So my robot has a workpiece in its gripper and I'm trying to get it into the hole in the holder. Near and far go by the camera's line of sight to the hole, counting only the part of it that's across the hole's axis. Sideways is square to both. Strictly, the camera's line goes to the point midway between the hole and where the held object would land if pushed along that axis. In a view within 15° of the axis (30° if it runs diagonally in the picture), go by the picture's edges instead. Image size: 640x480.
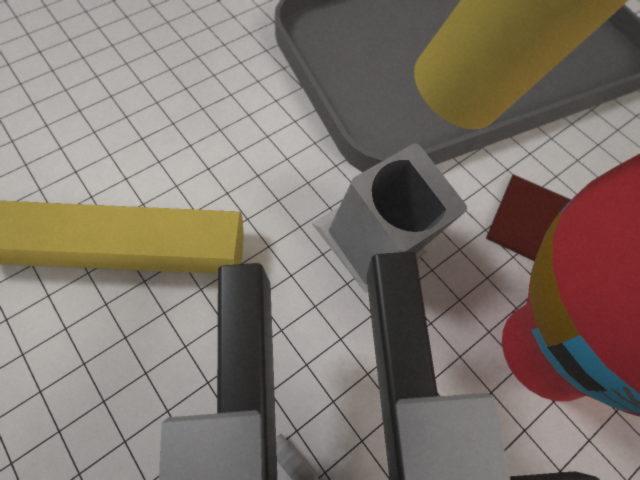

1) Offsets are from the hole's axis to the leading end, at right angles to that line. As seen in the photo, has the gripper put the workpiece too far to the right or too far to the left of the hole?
It has put it too far to the left.
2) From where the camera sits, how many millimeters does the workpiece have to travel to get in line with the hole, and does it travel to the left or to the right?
7.1 mm, to the right
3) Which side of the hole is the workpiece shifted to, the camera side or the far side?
The far side, 8.6 mm.
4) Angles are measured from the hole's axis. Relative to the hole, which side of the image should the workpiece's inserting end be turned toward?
Right
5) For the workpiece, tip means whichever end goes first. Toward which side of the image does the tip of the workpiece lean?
Left
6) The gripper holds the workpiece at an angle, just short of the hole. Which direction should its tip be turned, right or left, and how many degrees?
Right, 7 degrees
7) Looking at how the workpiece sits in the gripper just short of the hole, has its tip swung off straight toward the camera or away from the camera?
Its tip has swung 10° toward the camera.
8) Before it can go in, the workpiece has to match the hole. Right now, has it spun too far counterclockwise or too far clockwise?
clockwise
